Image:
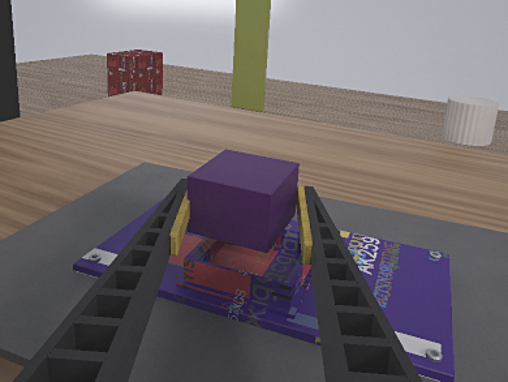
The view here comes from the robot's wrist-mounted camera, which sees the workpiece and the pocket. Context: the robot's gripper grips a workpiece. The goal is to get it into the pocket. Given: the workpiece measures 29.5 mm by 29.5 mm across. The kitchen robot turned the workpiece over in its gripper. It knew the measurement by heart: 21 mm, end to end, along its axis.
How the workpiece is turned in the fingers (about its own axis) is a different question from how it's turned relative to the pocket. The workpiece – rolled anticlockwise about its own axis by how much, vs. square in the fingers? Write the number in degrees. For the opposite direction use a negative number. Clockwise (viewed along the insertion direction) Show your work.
Across its lower end, its midline runs from (206, 214) to (282, 233)
Square in the fingers, that would run from (202, 220) to (284, 226)
So it's rolled about 20° clockwise
=> -20
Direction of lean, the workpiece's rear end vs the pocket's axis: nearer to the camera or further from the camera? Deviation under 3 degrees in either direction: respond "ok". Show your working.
If it were straight, the workpiece would be seen about 63° from end-on
It's seen about 61° from end-on
Its rear end leans 63 - 61 = 2° nearer to the camera, so its lower end points further from the camera
=> ok
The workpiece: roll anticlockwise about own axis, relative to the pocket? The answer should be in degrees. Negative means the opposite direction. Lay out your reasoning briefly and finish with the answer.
Across its lower end, its midline runs from (206, 214) to (282, 233)
Matched to the pocket, that would run from (205, 214) to (282, 232)
So it's rolled about 2° clockwise
=> -2
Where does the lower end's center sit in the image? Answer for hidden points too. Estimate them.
(243, 223)
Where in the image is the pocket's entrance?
(255, 246)
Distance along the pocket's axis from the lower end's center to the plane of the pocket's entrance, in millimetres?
8.3 mm
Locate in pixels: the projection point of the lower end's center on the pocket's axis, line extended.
(256, 225)
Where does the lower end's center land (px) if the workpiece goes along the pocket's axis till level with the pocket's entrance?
(241, 244)
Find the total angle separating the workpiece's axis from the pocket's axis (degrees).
2
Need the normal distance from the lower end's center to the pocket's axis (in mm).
4.9
